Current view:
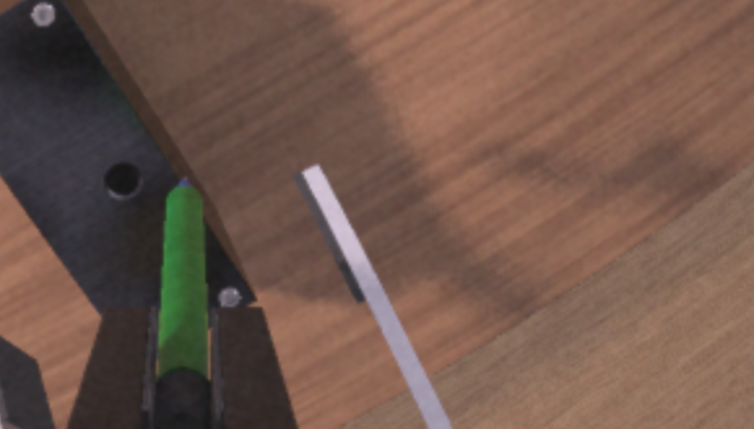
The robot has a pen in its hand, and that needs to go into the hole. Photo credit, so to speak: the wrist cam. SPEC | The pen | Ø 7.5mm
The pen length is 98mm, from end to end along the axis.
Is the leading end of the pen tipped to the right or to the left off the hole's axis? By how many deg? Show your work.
Leading end at [184, 179]
50 mm back along its center line: [184, 272]
If it were straight, that would be at [220, 269]
The difference has a component of 35.4 px to the left
At about 5.7 px/mm, that's 35.4 / 5.7 = 6.2 mm
Its back end leans asin(6.2 / 50) = 7° that way, so its leading end points to the right
Answer: 7° right
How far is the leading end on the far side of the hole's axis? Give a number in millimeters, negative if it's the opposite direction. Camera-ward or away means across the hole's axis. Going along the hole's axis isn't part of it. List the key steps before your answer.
Leading end at [184, 179], hole at [123, 181]
Gap along the axis ≈ 12.8 mm
Pushed straight in, it lands at [177, 162]
Its miss has a component of 3.0 px nearer to the camera
Scale that way ≈ 3.95 px/mm
Offset = 3.0 / 3.95 = 0.8 mm
Answer: -0.8
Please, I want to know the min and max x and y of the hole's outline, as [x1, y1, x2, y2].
[106, 165, 139, 196]
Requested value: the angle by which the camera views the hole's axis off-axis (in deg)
19
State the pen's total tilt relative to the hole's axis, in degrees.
7
